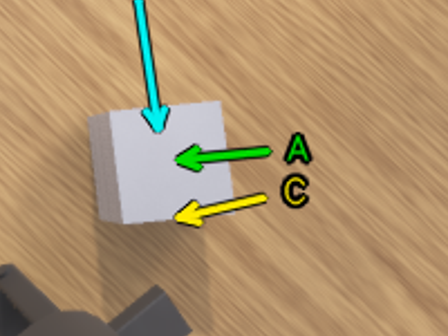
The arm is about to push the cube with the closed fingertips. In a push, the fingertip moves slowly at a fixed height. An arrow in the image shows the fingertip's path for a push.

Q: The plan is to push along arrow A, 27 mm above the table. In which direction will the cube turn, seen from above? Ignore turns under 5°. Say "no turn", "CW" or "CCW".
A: no turn
